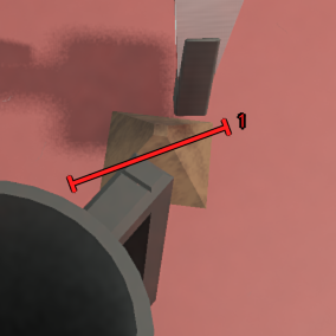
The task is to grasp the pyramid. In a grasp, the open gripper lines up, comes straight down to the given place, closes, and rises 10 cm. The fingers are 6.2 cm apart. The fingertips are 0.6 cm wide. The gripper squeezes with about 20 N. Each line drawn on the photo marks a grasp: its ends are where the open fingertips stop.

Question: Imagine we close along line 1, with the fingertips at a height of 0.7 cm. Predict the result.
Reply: It slips out of the fingers as they lift.
